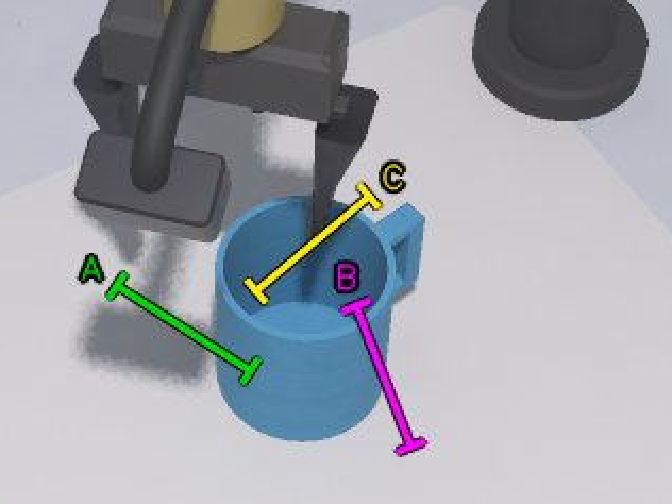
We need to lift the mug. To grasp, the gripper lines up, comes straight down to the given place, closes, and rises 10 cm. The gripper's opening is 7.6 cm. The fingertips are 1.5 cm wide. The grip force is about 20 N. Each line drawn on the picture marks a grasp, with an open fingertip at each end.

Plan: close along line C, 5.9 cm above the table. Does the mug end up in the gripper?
Yes.
